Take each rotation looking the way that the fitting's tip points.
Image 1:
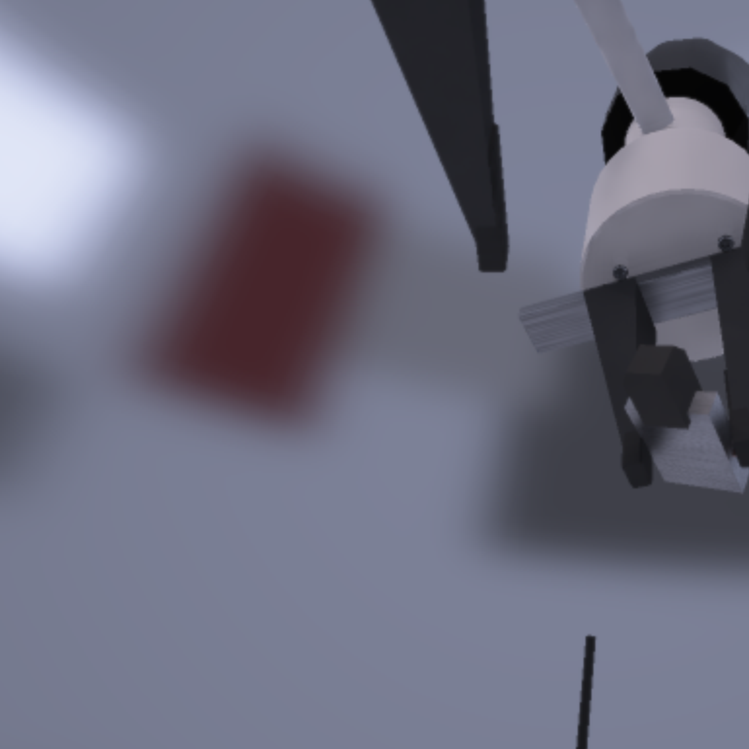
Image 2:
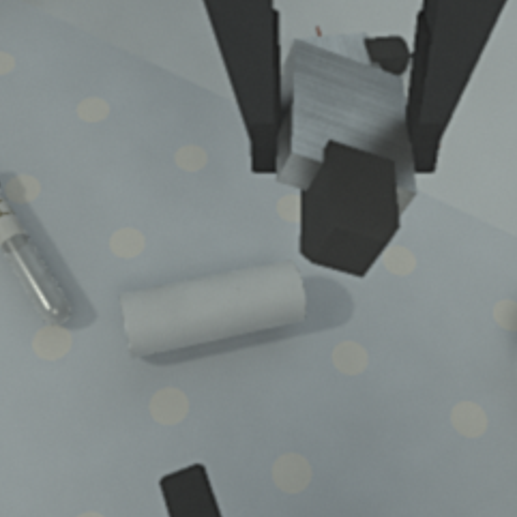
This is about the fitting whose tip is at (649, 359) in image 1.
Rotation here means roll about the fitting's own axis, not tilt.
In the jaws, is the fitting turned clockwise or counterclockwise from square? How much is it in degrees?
counterclockwise, 22.3 degrees
